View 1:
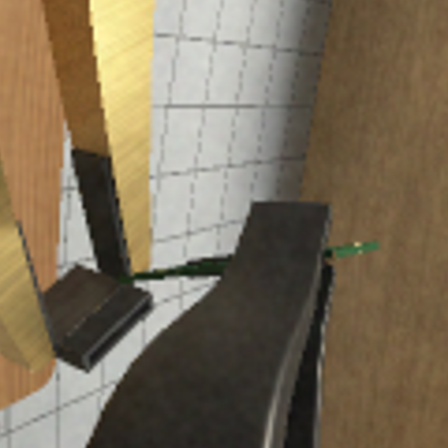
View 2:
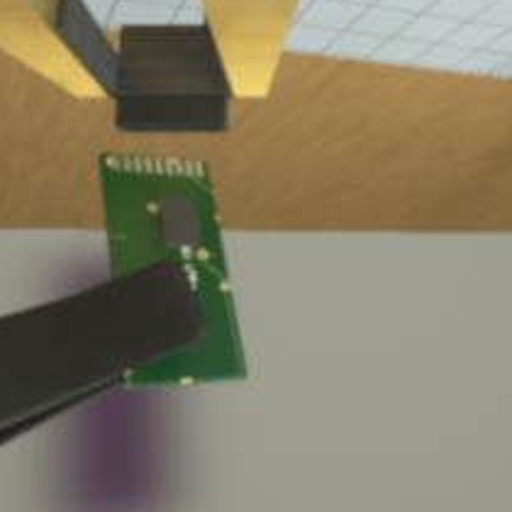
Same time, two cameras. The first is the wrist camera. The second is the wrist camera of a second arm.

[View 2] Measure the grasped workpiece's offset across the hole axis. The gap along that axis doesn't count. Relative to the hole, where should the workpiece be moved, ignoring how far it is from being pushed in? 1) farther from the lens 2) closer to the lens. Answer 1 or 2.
1
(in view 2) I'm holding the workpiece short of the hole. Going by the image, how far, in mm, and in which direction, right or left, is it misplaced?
3.3 mm, left
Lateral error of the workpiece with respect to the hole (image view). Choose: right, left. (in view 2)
Left
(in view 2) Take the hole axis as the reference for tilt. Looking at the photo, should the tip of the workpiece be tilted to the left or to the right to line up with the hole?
To the right.
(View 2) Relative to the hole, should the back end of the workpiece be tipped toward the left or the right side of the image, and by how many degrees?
Toward the left side, 9 degrees
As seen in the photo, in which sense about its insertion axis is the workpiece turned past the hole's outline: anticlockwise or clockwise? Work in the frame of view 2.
clockwise
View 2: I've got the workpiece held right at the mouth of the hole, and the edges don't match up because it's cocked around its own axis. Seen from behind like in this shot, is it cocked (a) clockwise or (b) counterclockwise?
a
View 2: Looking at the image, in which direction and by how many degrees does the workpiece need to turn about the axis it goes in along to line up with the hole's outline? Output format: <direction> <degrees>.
counterclockwise 29
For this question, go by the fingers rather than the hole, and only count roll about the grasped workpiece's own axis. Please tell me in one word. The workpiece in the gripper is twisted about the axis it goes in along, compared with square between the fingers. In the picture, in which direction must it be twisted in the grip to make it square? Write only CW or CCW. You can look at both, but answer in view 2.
CCW
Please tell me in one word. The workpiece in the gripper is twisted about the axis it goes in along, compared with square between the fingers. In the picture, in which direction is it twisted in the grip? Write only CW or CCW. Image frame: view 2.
CW
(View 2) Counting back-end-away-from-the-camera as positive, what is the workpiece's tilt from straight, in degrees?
-19 degrees
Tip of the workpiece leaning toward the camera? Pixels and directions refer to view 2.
No
